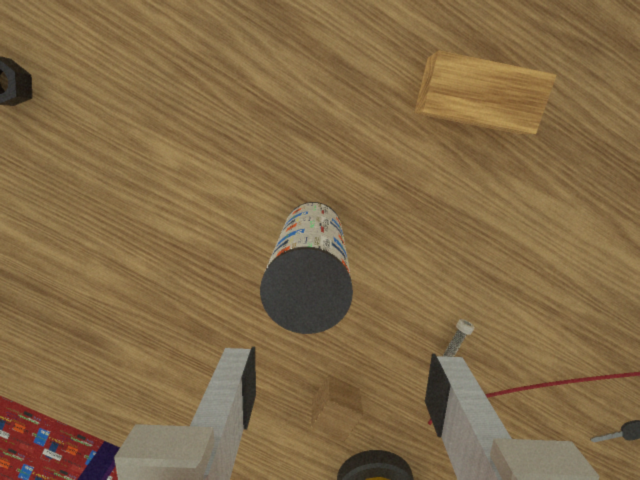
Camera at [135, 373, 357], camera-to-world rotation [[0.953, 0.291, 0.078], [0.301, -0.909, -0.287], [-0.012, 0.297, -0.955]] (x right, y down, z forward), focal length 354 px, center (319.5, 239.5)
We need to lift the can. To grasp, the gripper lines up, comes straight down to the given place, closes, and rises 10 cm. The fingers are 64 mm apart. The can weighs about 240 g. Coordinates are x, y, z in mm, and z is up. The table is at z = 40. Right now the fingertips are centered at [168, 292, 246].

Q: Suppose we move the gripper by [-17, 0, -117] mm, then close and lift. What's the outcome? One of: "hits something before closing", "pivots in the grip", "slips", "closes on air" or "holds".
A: holds
